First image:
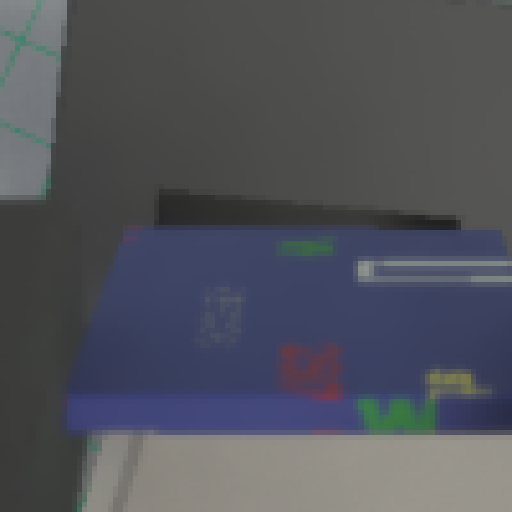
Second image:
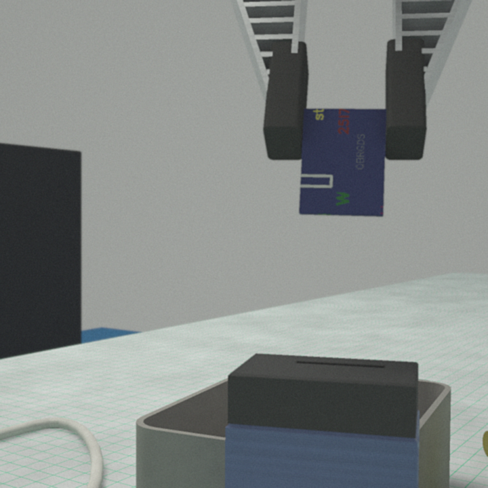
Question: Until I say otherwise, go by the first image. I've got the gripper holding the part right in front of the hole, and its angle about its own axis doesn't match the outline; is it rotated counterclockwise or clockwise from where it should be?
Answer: It's rotated 5° counterclockwise from where it should be.

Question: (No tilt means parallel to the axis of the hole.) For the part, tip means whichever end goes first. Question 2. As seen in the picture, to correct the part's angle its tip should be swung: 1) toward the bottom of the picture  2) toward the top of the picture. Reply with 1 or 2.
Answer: 1

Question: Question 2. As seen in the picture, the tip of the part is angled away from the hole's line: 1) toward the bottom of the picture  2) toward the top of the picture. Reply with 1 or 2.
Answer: 2
